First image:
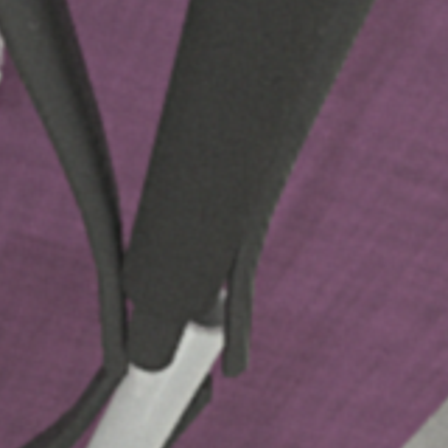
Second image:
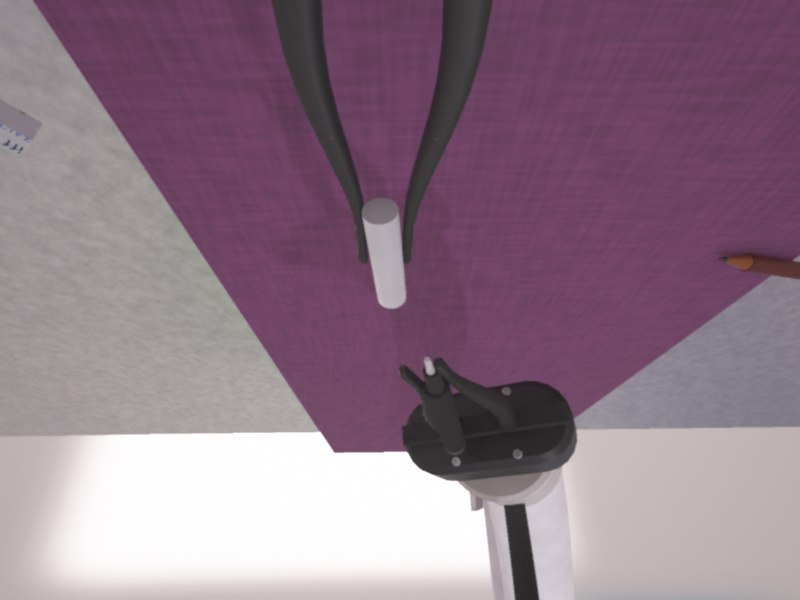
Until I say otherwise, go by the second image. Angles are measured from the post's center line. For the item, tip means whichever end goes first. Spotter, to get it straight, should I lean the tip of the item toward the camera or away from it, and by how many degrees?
Toward the camera, 7°
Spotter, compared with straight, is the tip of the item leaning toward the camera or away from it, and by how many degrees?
Away from the camera, 7°
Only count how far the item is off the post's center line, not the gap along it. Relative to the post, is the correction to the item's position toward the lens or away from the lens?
Toward the lens
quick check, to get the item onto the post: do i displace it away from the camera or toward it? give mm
toward the camera, 24.6 mm
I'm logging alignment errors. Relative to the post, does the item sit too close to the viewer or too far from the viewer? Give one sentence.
It sits too far from the viewer.
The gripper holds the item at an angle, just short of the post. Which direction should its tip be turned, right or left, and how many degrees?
Right, 7 degrees
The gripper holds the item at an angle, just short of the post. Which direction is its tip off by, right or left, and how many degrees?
Left, 7 degrees
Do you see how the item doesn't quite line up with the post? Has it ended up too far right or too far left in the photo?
It's ended up too far left.
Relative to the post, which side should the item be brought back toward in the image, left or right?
Right
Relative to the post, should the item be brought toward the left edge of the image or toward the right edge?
It should be brought toward the right edge.
